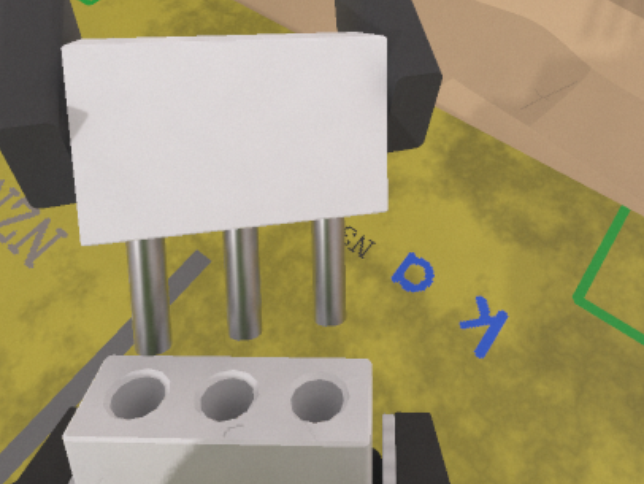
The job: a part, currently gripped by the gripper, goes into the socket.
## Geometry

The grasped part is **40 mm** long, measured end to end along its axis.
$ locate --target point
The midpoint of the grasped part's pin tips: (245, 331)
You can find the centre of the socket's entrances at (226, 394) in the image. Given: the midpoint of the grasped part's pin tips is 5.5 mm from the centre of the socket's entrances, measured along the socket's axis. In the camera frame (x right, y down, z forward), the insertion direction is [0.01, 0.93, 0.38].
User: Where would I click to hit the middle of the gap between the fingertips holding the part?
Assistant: (240, 140)
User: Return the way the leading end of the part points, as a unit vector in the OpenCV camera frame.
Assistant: [0.01, 0.98, 0.18]
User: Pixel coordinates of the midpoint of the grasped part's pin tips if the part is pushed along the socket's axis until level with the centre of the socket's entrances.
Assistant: (248, 362)
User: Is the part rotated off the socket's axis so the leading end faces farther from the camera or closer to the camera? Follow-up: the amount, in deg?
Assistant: 11.5° closer
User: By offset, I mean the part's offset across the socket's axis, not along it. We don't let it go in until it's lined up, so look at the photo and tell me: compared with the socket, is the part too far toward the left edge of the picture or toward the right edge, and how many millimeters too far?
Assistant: Toward the right edge, 3 mm
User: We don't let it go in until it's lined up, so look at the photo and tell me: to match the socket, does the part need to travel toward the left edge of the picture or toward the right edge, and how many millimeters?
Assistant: Toward the left edge, 3 mm
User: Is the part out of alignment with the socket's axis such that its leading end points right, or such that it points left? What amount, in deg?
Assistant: 3.1° left
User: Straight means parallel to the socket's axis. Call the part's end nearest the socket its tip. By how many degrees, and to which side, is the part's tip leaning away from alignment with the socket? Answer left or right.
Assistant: 3.1 degrees, left
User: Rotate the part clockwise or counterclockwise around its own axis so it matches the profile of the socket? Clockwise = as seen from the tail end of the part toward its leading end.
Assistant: clockwise
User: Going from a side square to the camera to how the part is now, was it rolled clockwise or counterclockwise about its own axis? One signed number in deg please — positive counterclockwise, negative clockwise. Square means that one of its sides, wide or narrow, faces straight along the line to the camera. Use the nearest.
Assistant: 4.8
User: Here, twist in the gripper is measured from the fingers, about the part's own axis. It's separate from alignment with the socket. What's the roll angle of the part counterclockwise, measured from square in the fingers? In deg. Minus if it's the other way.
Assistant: 0.6
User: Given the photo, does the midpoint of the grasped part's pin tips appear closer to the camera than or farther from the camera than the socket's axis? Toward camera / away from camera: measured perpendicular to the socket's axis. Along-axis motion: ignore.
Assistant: farther
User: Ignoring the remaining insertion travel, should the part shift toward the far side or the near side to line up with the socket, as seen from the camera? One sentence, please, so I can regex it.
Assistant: It should shift toward the near side.
